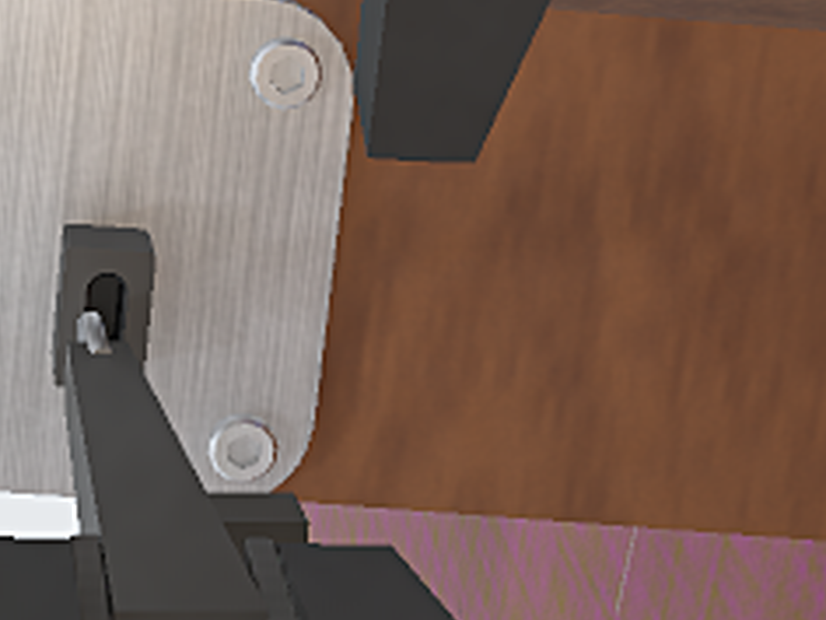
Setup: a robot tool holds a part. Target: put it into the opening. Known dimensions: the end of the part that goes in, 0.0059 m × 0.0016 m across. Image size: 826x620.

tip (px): [88, 348]
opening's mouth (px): [104, 320]
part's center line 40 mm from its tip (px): [161, 599]
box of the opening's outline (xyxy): [85, 277, 123, 363]
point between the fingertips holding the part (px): [169, 580]
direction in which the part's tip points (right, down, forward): [-0.05, -0.23, 0.97]
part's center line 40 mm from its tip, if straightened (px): [124, 594]
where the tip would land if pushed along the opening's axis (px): [87, 342]

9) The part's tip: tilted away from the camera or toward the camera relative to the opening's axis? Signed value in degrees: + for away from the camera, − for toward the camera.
-1

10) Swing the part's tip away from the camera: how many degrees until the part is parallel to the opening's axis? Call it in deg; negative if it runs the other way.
1

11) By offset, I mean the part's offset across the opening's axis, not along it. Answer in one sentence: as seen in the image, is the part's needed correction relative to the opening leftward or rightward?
Its needed correction is rightward.

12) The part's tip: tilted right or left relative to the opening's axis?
left

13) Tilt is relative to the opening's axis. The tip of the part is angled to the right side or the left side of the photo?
It is angled to the left side.

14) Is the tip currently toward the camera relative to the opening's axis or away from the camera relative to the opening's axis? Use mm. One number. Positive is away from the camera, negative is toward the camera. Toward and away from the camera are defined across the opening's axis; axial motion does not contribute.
1.5

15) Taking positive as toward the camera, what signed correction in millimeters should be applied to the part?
+1.5 mm
